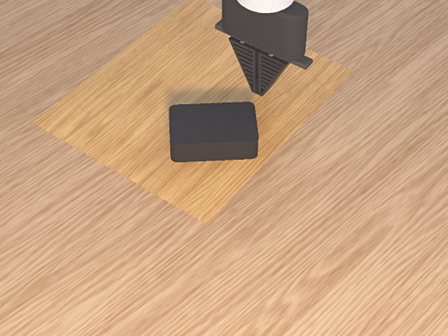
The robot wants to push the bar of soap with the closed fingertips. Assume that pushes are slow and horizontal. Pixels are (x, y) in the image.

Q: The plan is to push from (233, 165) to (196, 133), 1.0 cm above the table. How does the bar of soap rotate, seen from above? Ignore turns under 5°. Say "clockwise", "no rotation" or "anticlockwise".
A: clockwise
